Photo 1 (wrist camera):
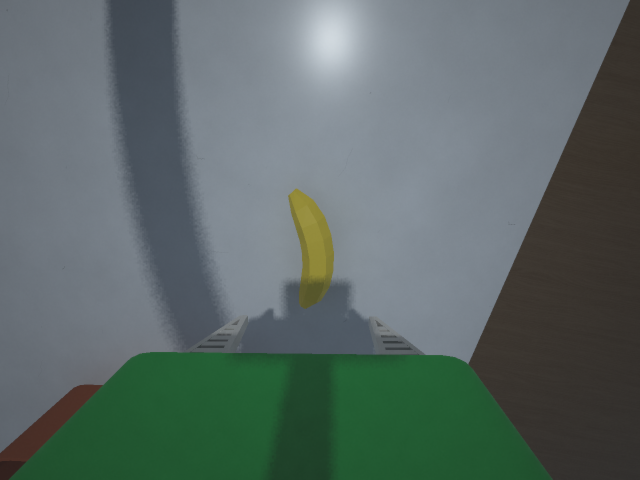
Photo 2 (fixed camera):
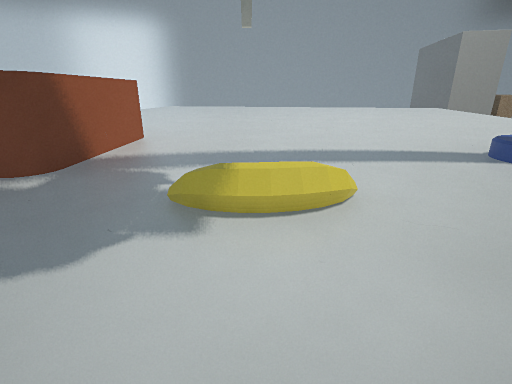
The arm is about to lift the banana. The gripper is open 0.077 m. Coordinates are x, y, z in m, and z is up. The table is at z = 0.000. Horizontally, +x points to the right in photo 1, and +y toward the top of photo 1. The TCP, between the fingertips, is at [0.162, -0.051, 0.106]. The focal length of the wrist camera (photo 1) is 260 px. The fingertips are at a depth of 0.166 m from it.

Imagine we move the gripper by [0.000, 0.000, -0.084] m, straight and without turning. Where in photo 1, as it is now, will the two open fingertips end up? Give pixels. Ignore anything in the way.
[272, 269] and [354, 269]

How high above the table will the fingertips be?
0.022 m

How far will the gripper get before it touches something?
All the way

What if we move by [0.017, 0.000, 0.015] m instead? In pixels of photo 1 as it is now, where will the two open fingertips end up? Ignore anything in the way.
[269, 334] and [401, 335]
